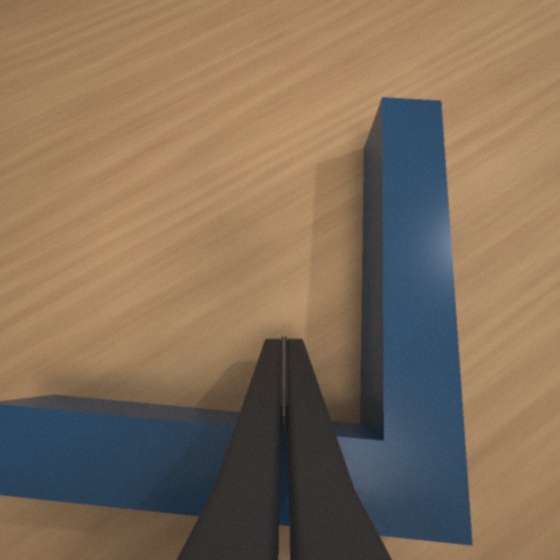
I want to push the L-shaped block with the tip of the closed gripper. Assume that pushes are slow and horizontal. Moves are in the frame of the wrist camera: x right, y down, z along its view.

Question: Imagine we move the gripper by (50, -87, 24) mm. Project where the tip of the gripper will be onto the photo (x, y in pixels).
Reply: (400, 133)

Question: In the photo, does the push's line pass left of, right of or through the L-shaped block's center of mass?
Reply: Left of it

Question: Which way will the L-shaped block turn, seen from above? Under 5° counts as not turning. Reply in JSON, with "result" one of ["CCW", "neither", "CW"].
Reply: {"result": "CW"}
